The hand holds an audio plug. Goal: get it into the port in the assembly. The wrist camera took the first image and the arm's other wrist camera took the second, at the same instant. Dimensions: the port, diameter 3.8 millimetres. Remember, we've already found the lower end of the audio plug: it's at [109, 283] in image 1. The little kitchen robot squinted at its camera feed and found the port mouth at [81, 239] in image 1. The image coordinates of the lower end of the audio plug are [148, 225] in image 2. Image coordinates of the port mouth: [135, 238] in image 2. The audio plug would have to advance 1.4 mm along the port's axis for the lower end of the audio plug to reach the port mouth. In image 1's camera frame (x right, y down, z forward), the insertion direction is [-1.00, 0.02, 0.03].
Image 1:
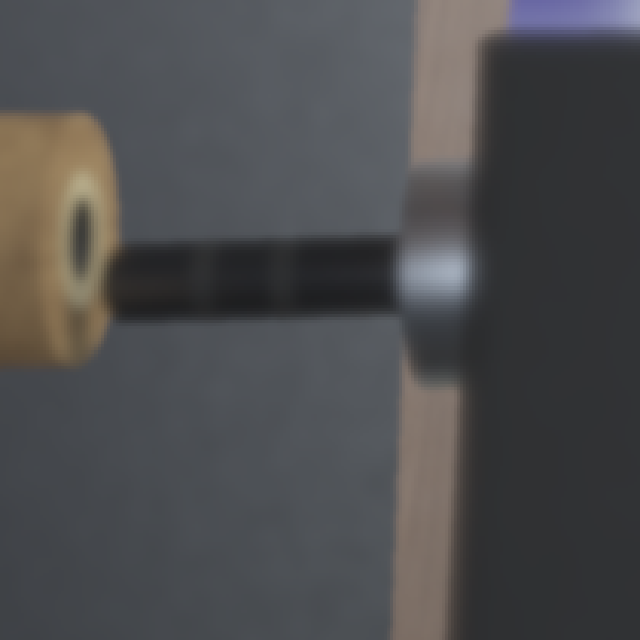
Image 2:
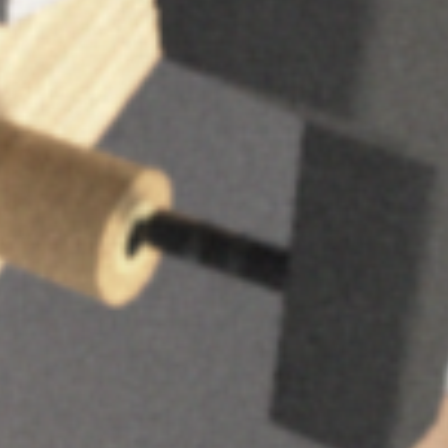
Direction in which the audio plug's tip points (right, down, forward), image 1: [-1.00, 0.05, 0.08]
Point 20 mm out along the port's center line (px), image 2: [360, 324]
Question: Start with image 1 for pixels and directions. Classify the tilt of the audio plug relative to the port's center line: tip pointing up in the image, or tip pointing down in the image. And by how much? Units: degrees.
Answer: 1 degree down
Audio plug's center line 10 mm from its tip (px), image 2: [264, 264]
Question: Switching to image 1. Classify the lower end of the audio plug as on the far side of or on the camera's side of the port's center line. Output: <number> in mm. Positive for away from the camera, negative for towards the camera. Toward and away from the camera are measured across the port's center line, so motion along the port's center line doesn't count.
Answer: 0
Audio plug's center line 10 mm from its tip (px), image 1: [332, 276]
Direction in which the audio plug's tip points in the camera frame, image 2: [-0.80, -0.33, 0.50]
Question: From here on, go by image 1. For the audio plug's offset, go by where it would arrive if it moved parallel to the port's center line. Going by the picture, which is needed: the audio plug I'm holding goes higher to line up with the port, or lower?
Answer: higher
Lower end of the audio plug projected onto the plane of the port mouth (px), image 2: [134, 219]
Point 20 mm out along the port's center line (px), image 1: [531, 232]
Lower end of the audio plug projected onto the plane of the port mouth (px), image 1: [78, 284]
